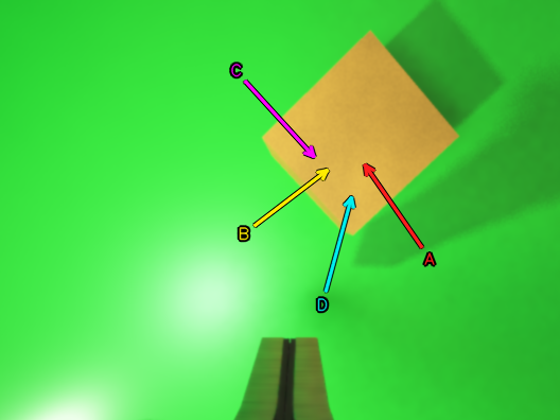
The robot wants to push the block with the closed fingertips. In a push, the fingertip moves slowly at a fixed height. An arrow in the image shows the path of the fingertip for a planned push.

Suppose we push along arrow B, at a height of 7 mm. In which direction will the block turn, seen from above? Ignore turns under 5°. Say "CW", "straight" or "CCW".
straight
